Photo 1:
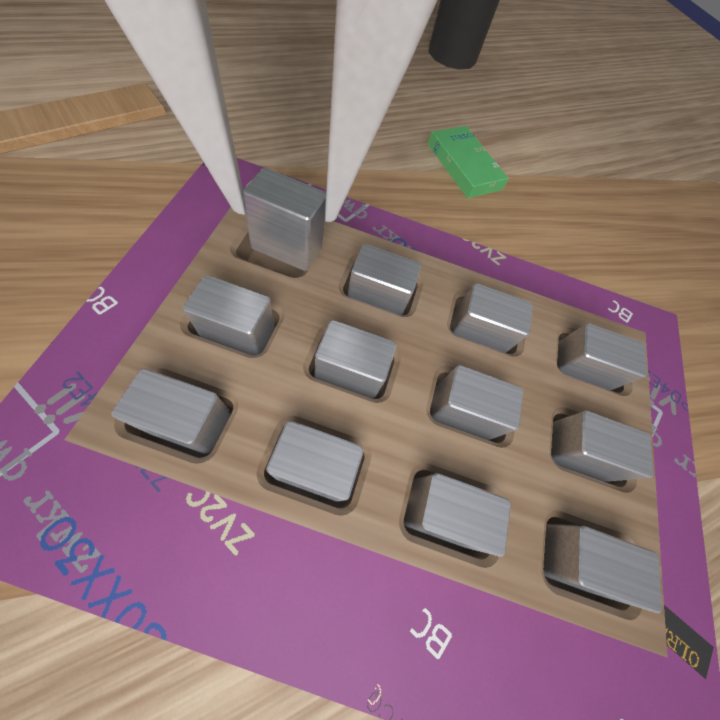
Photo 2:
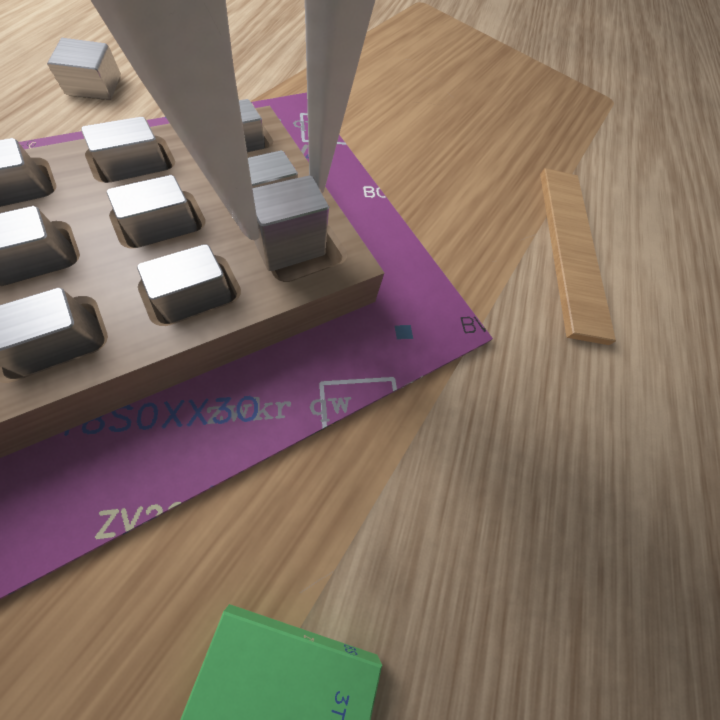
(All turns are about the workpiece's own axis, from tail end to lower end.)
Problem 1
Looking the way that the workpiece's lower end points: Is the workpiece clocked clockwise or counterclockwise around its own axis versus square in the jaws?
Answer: clockwise
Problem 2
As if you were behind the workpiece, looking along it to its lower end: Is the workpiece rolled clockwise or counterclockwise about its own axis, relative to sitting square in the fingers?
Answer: clockwise
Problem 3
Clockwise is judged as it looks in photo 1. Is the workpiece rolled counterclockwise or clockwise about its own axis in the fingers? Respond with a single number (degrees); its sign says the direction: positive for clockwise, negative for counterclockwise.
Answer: 23
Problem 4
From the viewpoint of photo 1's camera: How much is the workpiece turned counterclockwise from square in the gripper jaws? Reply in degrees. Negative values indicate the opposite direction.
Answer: -23
